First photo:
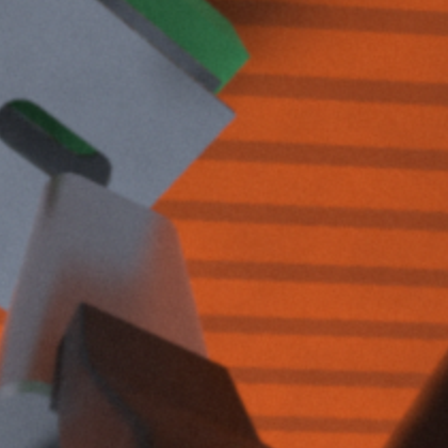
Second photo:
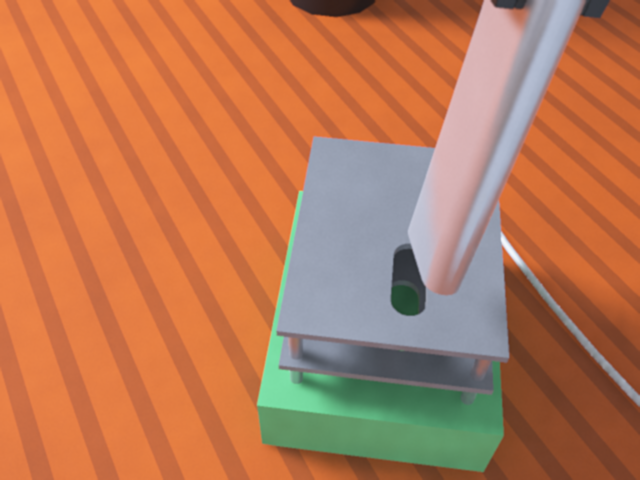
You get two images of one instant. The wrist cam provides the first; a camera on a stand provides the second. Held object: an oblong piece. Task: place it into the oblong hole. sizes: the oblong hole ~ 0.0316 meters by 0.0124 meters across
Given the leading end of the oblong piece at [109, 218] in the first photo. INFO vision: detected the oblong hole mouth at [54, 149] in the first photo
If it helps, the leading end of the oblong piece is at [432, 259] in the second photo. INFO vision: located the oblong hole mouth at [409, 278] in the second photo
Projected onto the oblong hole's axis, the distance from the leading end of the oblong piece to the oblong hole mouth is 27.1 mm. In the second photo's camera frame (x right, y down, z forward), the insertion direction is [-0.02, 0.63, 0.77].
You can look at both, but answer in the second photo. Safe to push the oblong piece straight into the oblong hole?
No. Swing the oblong piece's tail end 6° left and 9° towards the camera, pivoting on its leading end. Turn it 13° clockwise, as seen from its tail end. Shift the oblong piece 5.9 mm left and 11.4 mm away from the camera. Then push it straight in.
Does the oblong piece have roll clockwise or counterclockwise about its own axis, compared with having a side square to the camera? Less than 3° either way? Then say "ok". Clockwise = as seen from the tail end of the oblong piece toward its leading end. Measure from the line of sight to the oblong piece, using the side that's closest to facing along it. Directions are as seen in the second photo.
Counterclockwise
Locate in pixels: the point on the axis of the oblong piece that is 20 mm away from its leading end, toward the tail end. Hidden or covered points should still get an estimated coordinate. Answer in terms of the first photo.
[109, 249]
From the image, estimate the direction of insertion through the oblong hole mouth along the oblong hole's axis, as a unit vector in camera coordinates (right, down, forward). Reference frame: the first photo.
[-0.03, -0.47, 0.88]
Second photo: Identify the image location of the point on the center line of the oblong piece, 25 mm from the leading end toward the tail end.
[456, 197]
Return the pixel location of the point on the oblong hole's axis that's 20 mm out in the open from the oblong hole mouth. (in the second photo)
[417, 242]
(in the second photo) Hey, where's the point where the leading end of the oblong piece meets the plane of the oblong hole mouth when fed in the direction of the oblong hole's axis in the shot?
[420, 308]
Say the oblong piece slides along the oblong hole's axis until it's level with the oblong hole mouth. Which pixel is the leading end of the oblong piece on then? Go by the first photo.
[105, 166]
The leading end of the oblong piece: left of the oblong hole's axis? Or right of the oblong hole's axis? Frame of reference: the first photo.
Right
